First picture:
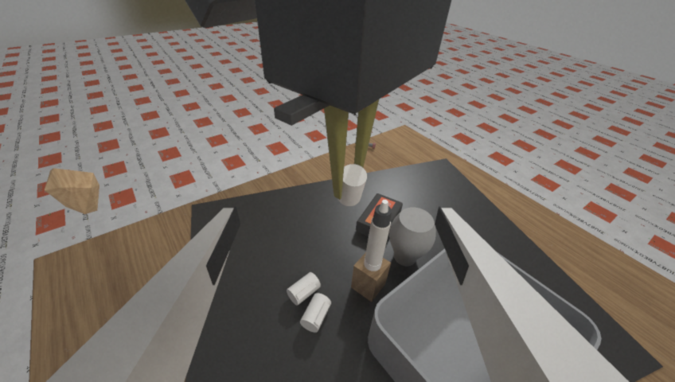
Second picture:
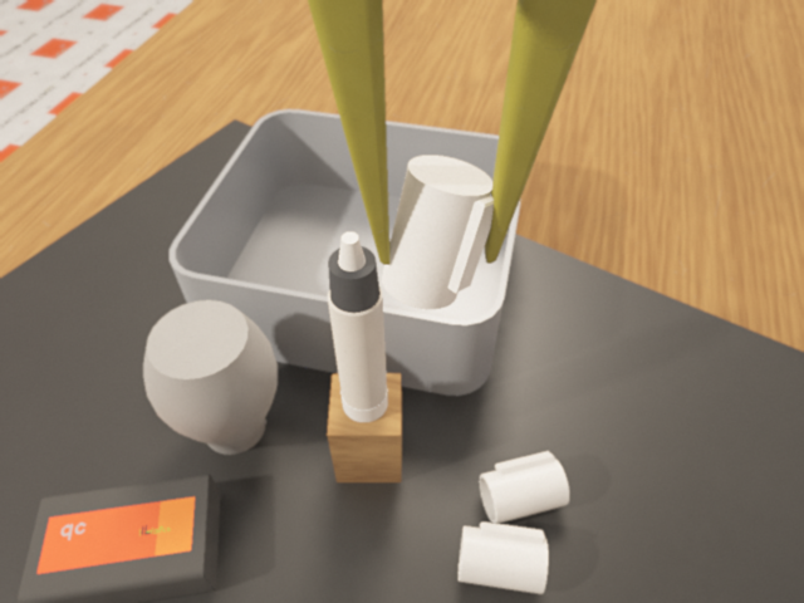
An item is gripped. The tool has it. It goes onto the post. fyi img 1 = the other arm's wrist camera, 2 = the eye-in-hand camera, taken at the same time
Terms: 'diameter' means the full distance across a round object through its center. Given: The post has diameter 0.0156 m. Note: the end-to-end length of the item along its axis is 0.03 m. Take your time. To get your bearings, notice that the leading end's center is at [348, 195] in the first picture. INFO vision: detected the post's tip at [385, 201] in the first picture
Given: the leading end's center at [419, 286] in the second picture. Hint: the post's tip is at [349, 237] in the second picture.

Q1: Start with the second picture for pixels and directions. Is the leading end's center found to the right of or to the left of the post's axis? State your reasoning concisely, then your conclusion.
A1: Leading end at [419, 286], post at [349, 237]
Gap along the axis ≈ 5.5 mm
Pushed straight on, it lands at [419, 301]
Its miss has a component of 66.5 px to the right
Scale that way ≈ 3.77 px/mm
Offset = 66.5 / 3.77 = 17.6 mm
=> right

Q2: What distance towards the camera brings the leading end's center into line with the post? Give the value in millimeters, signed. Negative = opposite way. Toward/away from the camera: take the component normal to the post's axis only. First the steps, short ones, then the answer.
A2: The second picture: leading end at [419, 286], post at [349, 237]
The first picture: leading end at [348, 195], post at [385, 201]
Let g be the gap along the axis, d the offset away from the second picture's camera, and s the offset to the right in the second picture
s ≈ 17.7 mm
In the second picture it looks -13.3 mm out along the axis: 0.73 g + 0.68 d - 0.05 s = -13.3
In the first picture it looks -29.0 mm across the axis (right is positive): 0.94 d - 0.35 s = -29.0
Solving: g = 5.6 mm, d = -24.3 mm
=> -24.3

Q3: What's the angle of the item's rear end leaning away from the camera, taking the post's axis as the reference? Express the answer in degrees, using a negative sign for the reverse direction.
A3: +13
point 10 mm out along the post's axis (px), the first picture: [386, 192]
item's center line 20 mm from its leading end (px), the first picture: [352, 182]
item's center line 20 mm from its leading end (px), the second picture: [439, 215]
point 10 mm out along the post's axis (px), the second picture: [347, 210]
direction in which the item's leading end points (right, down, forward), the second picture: [-0.21, 0.80, 0.57]
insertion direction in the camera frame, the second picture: [0.01, 0.66, 0.76]
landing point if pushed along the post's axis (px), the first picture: [348, 200]

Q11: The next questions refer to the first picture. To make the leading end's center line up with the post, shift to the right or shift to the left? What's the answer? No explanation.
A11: right
